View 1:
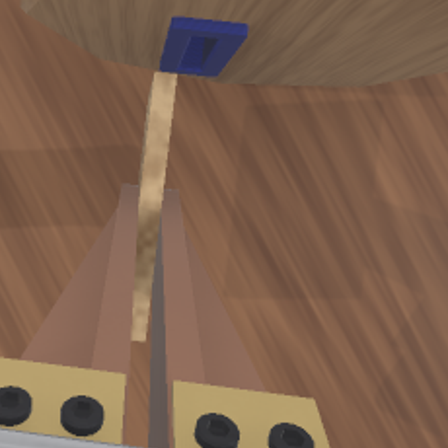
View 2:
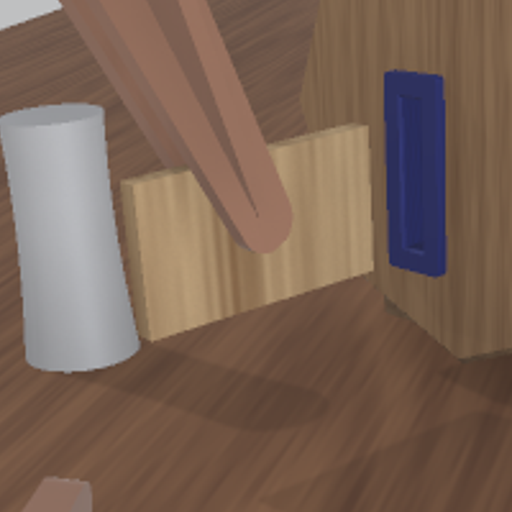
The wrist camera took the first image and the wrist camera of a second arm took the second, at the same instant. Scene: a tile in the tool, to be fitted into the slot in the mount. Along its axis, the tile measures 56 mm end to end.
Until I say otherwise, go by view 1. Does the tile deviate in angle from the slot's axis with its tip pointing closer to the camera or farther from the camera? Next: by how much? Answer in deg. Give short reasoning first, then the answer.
If it were straight, the tile would be seen about 79° from end-on
It's seen about 79° from end-on
Its rear end leans 79 - 79 = 0°
Answer: 0°
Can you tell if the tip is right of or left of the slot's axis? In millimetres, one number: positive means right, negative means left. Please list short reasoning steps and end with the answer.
Tip at (161, 85), slot at (196, 56)
Gap along the axis ≈ 6.7 mm
Pushed straight in, it lands at (164, 57)
Its miss has a component of 31.7 px left
Scale that way ≈ 4.38 px/mm
Offset = 31.7 / 4.38 = 7.2 mm
Answer: -7.2
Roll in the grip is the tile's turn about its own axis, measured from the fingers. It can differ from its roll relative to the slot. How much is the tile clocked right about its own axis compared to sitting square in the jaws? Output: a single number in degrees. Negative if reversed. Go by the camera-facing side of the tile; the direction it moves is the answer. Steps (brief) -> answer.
Across its tip, its midline runs from (151, 84) to (171, 86)
Square in the fingers, that would run from (151, 84) to (171, 86)
So it's rolled about 0°
Answer: 0
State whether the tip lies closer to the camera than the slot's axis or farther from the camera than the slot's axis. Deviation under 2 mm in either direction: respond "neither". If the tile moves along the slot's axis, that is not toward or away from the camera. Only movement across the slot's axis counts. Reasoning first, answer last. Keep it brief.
View 1: tip at (161, 85), slot at (196, 56)
View 2: tip at (364, 197), slot at (411, 176)
Let g be the gap along the axis, d the offset away from view 1's camera, and s the offset to the right in view 1
s ≈ -7.2 mm
In view 1 it looks 7.3 mm out along the axis: 0.97 g + 0.24 d + 0.01 s = 7.3
In view 2 it looks 1.6 mm across the axis (down is positive): 0.97 d + 0.25 s = 1.6
Solving: g = 6.7 mm, d = 3.5 mm
Answer: farther
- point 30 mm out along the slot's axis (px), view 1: (181, 187)
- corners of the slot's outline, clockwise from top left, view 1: (192, 36), (219, 39), (200, 71), (178, 69)
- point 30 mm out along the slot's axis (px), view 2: (296, 208)
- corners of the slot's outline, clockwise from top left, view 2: (399, 97), (419, 100), (421, 252), (403, 247)
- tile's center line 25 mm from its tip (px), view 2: (268, 225)
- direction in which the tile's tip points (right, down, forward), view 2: [0.80, -0.33, 0.50]
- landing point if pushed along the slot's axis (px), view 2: (388, 191)
